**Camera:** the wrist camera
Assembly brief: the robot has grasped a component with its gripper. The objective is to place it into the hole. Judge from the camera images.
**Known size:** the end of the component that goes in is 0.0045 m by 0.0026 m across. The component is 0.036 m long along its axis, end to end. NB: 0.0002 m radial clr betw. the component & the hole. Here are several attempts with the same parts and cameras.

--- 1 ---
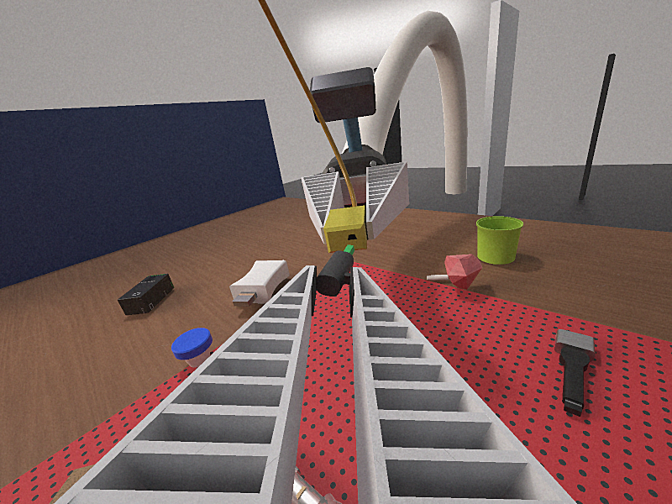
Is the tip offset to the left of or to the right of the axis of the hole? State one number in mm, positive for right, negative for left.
0
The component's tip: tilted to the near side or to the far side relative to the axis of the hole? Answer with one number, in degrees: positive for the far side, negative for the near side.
+2
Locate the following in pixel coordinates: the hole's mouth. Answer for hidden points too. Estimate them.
(352, 237)
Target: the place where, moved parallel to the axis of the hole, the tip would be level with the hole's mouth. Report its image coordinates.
(352, 237)
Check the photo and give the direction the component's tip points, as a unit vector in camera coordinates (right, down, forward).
[0.27, -0.40, 0.87]

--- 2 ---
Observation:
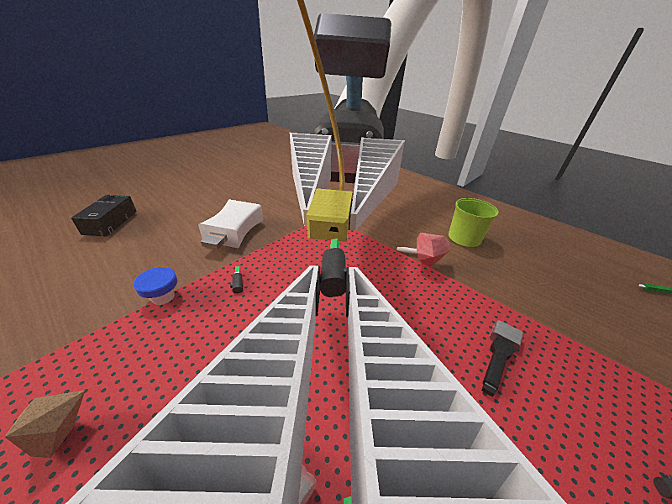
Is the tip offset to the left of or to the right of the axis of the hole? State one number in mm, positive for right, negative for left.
+2
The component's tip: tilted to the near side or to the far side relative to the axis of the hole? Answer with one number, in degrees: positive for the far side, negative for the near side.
+11
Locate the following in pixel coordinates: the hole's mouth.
(334, 229)
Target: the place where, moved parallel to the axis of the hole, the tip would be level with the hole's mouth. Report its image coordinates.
(337, 228)
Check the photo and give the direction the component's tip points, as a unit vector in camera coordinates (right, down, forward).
[0.01, -0.50, 0.87]

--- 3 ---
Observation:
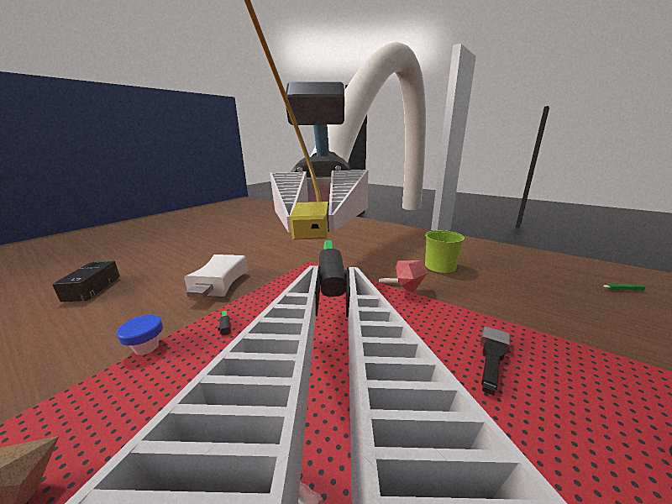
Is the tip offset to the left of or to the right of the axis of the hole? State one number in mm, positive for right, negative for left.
+8
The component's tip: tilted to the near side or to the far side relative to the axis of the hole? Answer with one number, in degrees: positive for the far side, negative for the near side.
-2
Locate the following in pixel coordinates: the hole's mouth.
(314, 226)
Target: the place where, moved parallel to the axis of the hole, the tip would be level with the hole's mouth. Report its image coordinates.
(330, 221)
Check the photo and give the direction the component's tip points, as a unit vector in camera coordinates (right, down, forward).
[-0.09, -0.48, 0.87]

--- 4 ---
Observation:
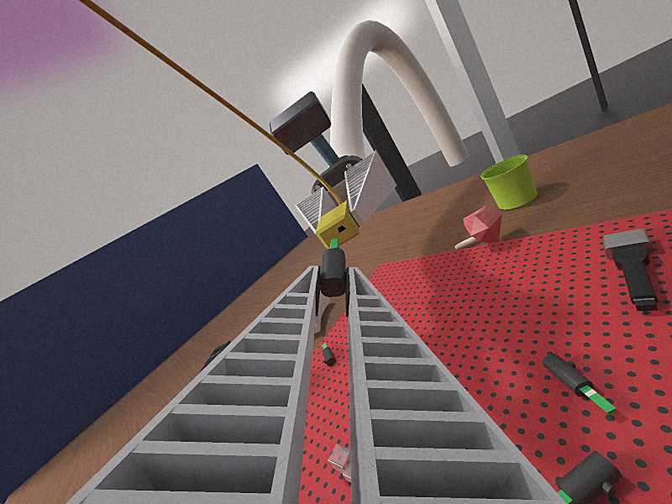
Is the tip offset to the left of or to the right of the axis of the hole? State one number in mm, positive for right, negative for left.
-2
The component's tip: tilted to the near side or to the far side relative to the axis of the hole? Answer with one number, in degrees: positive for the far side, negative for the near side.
-5
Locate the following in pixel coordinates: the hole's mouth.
(341, 228)
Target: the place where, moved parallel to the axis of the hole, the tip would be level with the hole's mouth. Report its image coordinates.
(337, 223)
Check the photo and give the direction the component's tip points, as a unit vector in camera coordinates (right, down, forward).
[0.01, -0.50, 0.87]

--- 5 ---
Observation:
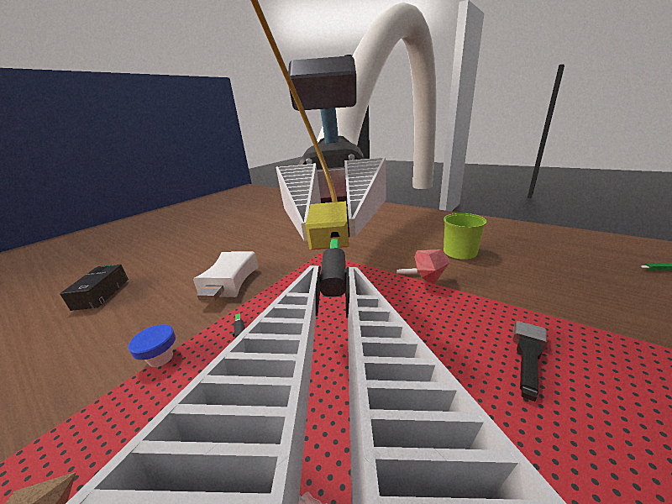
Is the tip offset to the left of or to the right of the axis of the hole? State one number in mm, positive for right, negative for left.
0
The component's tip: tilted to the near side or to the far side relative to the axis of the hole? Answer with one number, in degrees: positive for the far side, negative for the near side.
0
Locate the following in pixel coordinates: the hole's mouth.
(334, 234)
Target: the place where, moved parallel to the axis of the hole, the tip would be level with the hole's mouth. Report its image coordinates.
(334, 234)
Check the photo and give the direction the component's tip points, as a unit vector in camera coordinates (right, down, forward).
[0.01, -0.50, 0.87]

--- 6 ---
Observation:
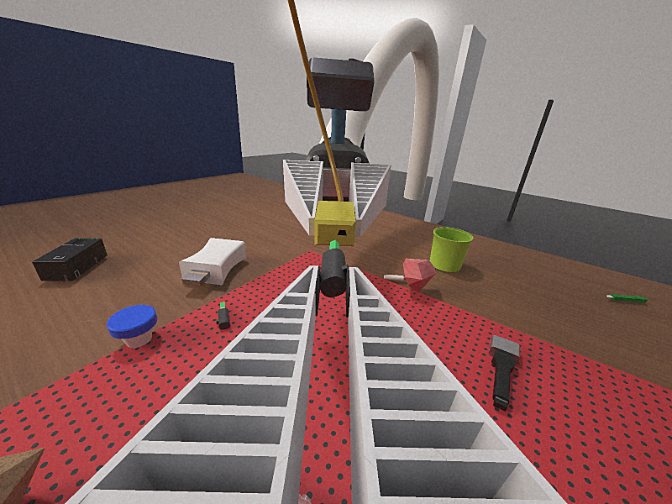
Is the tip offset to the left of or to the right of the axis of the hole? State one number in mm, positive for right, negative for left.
-4
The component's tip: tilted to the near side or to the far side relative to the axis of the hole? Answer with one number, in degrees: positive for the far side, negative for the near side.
+1
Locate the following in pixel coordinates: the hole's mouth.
(342, 232)
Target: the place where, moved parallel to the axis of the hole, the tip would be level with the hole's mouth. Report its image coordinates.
(334, 232)
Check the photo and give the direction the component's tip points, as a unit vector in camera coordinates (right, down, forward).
[-0.01, -0.47, 0.88]

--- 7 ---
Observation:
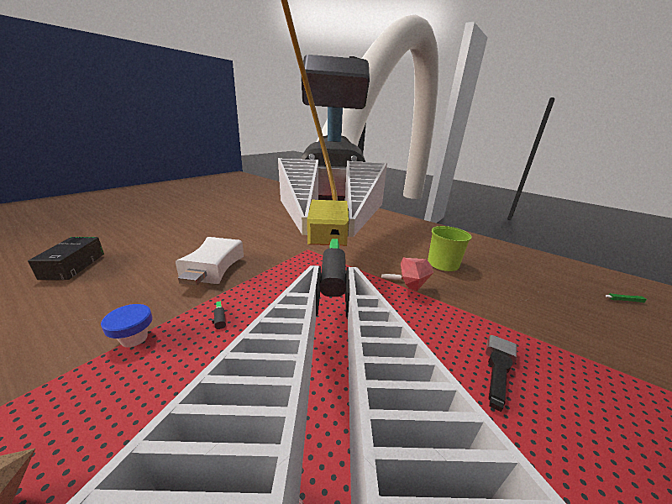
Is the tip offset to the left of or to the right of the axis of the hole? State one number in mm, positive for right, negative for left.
0
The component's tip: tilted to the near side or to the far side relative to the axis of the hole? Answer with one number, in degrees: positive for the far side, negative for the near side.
0
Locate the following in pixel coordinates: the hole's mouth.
(335, 232)
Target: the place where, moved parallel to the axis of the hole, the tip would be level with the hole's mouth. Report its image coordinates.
(335, 232)
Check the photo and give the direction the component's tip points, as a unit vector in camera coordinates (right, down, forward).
[0.01, -0.50, 0.87]

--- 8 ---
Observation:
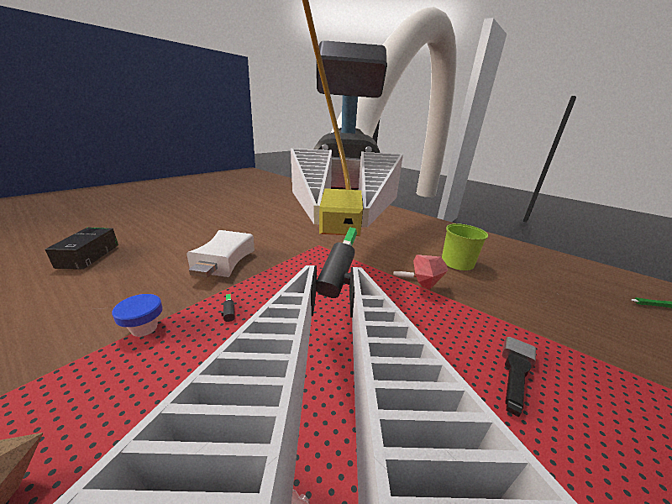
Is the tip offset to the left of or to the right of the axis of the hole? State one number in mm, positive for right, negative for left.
+2
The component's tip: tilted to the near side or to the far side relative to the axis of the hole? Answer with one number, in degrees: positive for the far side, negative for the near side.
-14
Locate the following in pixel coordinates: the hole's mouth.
(348, 221)
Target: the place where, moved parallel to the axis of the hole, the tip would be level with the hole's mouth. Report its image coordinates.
(352, 221)
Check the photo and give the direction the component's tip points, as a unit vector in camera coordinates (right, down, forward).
[0.30, -0.67, 0.68]
